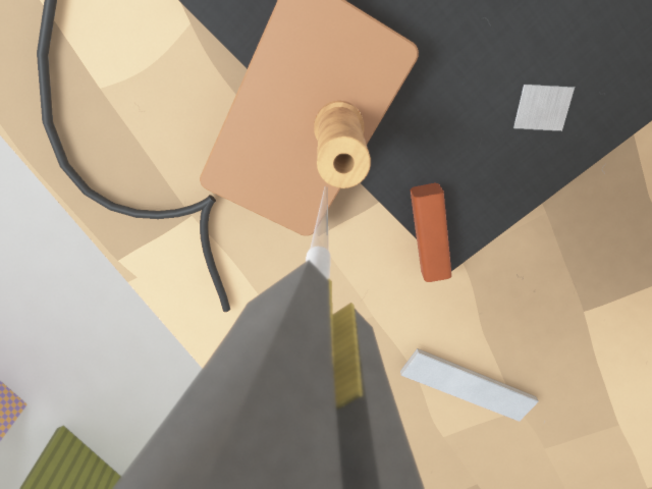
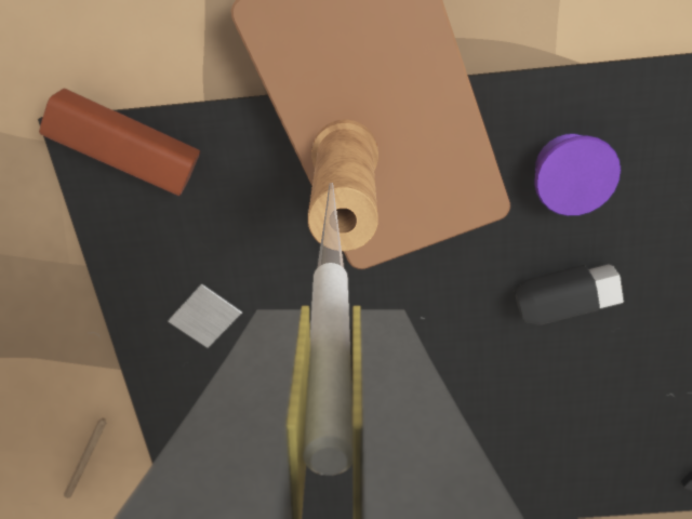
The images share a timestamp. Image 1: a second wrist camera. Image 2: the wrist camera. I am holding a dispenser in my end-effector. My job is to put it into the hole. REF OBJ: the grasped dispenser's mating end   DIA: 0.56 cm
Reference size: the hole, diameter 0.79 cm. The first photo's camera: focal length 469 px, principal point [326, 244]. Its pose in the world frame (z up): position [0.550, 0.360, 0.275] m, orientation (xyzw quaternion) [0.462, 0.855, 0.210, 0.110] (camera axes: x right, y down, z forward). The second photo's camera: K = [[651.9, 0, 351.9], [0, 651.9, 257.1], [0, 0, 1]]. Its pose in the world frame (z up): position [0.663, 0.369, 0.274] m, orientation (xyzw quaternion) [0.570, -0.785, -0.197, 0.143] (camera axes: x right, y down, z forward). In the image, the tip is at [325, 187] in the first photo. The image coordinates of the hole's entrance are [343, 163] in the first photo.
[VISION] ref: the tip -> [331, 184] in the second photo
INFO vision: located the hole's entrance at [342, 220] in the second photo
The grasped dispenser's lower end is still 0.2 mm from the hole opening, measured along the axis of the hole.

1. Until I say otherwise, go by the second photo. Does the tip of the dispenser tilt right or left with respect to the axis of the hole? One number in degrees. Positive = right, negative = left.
-1
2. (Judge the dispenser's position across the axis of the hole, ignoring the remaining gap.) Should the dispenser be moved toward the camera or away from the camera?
away from the camera
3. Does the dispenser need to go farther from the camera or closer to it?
Farther from the camera, by 10.8 mm.
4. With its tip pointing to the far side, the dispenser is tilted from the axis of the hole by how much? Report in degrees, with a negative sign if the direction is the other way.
2
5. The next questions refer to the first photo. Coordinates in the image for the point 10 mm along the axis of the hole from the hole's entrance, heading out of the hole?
[344, 172]
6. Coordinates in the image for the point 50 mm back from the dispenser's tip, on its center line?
[319, 249]
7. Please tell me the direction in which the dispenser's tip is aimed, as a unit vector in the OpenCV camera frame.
[0.04, -0.46, 0.89]
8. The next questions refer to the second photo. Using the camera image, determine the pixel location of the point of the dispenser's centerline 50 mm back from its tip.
[330, 268]
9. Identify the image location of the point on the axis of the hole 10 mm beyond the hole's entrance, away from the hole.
[342, 236]
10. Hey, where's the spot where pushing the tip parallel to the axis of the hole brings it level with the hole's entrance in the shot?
[331, 184]
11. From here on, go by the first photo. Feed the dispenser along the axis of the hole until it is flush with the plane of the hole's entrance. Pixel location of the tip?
[325, 187]
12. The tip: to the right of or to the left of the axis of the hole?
left
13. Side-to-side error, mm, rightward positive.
-7.3 mm
